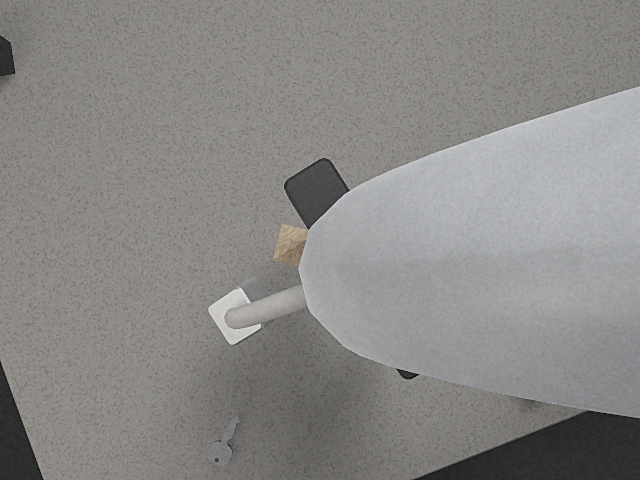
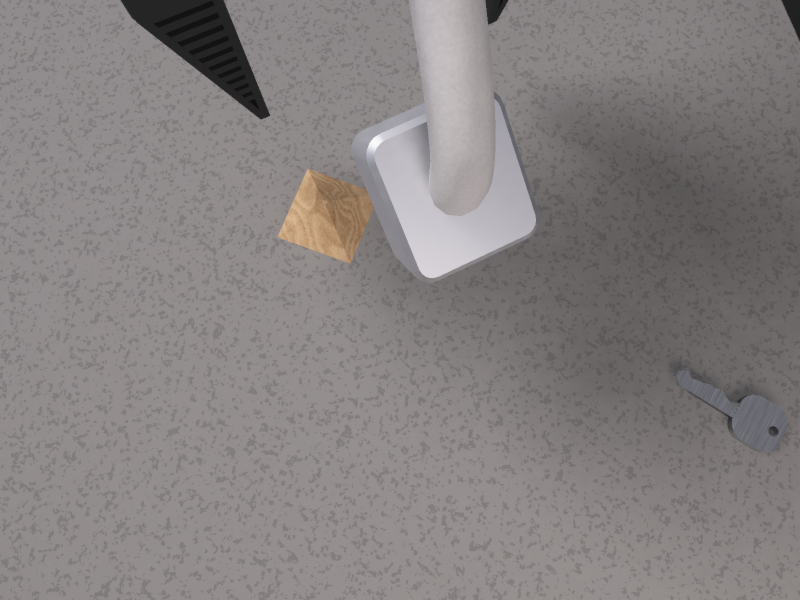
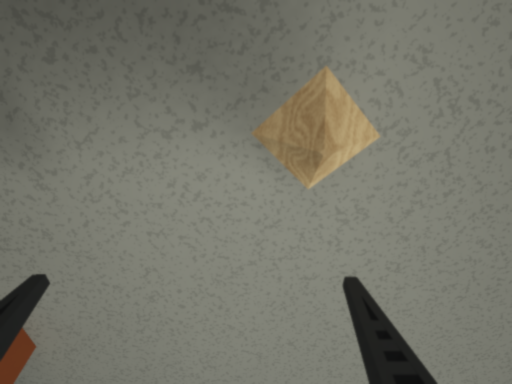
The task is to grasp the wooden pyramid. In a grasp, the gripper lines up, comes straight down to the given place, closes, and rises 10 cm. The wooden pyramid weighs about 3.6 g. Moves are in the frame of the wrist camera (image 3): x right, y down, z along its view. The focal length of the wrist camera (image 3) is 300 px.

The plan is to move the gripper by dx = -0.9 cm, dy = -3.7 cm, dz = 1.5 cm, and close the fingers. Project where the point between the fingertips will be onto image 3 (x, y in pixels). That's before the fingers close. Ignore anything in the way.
(180, 166)

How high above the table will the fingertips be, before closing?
0.7 cm

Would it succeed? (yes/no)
no

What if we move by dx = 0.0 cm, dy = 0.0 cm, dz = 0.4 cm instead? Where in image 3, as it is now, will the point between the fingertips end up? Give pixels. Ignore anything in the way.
(199, 275)
